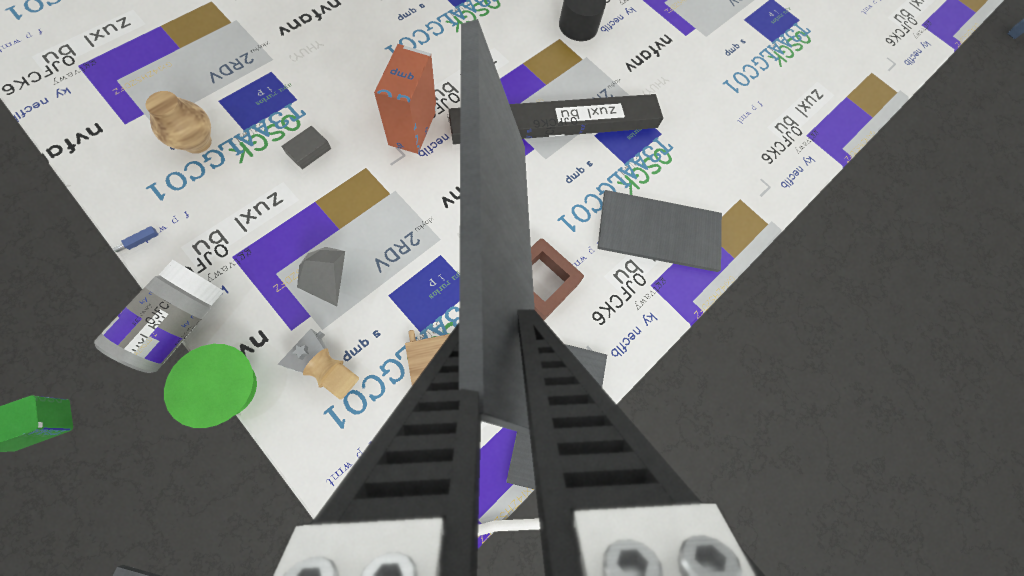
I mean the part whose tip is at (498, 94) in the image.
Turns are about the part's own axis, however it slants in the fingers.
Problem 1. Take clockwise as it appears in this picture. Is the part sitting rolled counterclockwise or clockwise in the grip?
counterclockwise
